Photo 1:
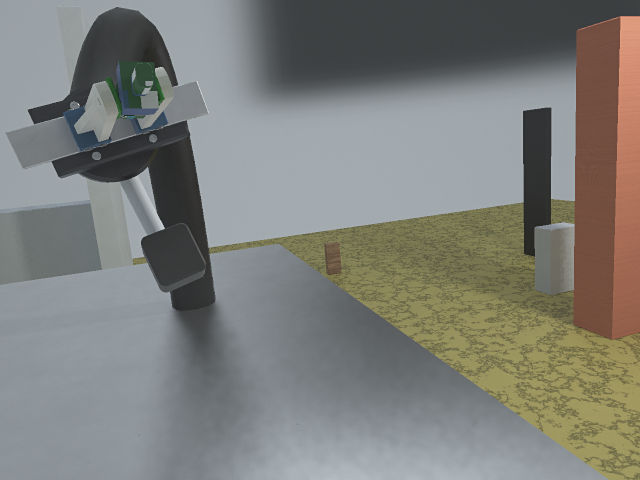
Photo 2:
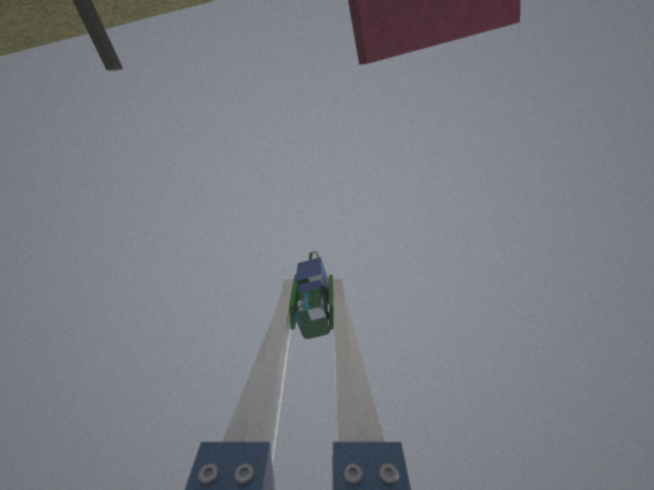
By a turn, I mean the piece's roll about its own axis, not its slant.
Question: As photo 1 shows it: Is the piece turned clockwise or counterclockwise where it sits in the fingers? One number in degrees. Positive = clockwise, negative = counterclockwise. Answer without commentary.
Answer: 16
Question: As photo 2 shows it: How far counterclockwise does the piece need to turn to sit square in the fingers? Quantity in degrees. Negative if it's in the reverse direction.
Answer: -16
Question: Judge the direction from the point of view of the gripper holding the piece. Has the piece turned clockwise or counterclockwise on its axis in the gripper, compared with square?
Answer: counterclockwise
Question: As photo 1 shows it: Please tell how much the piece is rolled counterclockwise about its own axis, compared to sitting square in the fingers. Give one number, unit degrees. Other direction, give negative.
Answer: -16
